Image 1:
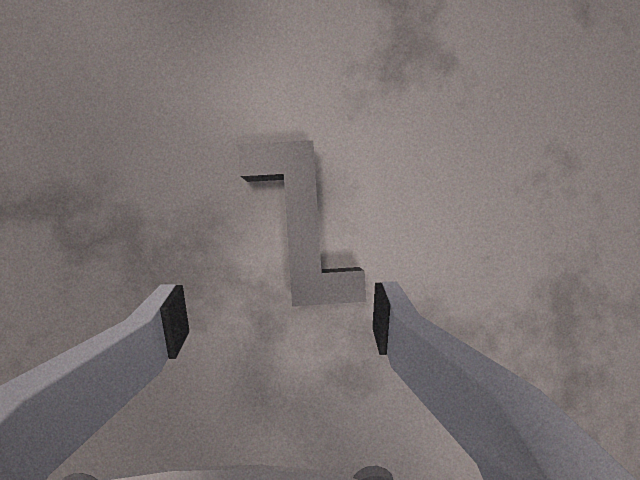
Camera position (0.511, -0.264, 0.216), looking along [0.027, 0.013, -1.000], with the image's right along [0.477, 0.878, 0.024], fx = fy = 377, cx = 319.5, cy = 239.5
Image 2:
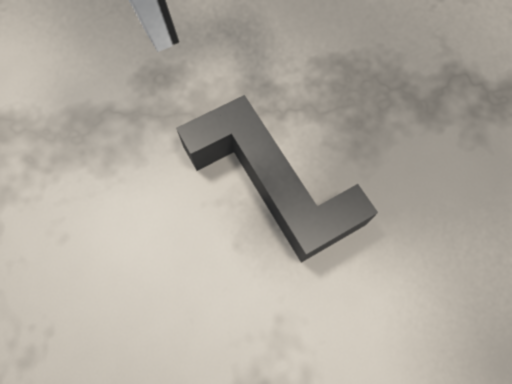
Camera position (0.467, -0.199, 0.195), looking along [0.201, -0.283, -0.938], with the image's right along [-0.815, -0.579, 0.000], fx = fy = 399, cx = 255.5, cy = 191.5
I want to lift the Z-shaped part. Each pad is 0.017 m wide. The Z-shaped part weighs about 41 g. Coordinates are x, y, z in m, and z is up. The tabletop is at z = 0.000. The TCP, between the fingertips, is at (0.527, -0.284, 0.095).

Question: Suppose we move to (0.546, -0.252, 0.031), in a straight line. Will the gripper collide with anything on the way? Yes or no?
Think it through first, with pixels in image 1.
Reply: Path of the gripper's tip: (280, 307) to (365, 284)
Height above the table: 0.095 m to 0.031 m
Nothing is in the way.
Answer: No
